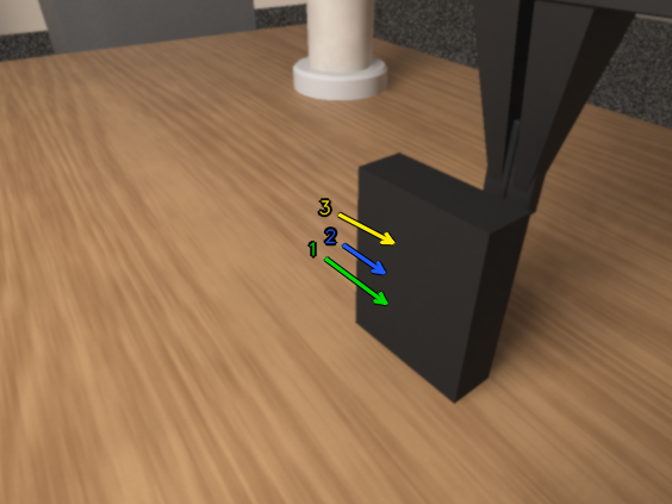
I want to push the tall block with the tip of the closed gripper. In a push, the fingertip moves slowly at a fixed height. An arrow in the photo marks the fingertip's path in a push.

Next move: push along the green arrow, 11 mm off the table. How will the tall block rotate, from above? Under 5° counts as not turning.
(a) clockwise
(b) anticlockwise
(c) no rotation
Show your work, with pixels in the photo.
The push goes from [326, 259] to [385, 302].
In the photo, it goes mostly right.
The center of mass is at [426, 277]. Projected to the push's height, it's at [420, 328].
The push's line passes through the center of mass.
Pushing right, through the center of mass, slides it with almost no turn.
Answer: c
